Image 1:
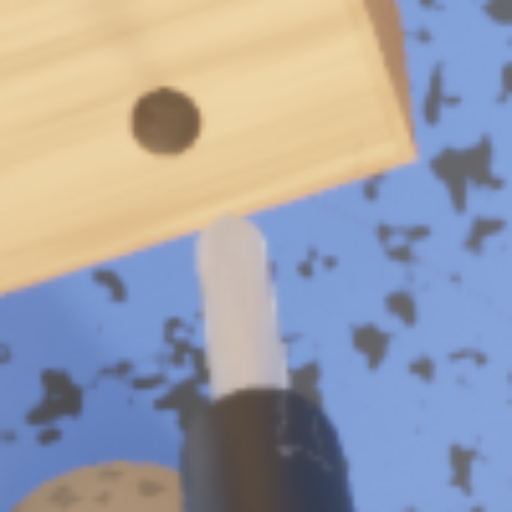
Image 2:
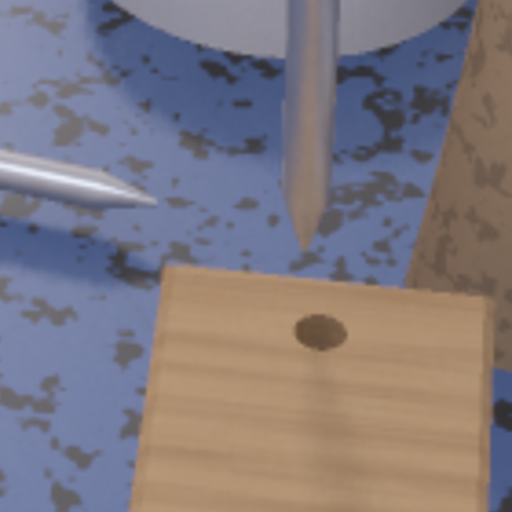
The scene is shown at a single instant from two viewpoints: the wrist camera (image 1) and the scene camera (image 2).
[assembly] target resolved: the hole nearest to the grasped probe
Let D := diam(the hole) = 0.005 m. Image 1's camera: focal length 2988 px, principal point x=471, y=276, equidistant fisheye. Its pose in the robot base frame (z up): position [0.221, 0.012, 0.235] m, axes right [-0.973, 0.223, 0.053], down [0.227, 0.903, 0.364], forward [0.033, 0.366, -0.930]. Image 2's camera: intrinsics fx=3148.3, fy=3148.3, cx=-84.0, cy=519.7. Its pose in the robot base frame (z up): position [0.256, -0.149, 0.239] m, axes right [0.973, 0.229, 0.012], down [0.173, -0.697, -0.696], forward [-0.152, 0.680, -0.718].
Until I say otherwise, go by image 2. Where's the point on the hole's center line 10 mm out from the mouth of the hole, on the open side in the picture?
x=331, y=251
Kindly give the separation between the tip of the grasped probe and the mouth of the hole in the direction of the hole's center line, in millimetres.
4.7
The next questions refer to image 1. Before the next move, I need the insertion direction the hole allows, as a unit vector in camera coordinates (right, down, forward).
[-0.05, -0.36, 0.93]
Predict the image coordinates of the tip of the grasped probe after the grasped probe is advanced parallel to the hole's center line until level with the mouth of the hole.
x=228, y=192
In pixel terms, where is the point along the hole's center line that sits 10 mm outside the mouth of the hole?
x=158, y=170
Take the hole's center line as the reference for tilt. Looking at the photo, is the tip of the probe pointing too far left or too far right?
It's pointing too far left.
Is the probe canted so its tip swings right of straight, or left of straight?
Left
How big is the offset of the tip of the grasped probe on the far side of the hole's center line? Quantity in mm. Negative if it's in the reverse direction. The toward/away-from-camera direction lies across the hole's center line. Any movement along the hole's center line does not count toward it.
+4.6
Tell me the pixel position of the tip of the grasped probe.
x=226, y=215
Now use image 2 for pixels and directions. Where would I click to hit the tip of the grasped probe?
x=304, y=248
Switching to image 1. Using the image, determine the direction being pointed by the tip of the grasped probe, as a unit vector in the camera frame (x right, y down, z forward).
[-0.12, -0.35, 0.93]
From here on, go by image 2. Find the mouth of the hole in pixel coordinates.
x=320, y=332
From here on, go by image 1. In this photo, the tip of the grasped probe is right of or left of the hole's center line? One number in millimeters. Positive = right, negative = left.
+4.7
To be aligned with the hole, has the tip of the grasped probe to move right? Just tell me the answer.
No
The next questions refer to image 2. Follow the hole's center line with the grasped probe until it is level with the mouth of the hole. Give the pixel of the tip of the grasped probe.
x=299, y=286
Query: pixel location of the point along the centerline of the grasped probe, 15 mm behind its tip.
x=309, y=121
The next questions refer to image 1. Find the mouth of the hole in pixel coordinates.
x=165, y=122
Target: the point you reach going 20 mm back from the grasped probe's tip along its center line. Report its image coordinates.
x=241, y=323
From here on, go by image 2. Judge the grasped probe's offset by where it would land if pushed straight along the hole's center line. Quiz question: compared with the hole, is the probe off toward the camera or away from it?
Away from it
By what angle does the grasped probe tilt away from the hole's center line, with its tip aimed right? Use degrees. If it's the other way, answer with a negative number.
+4
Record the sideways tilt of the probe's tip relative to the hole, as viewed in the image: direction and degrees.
Right, 4°
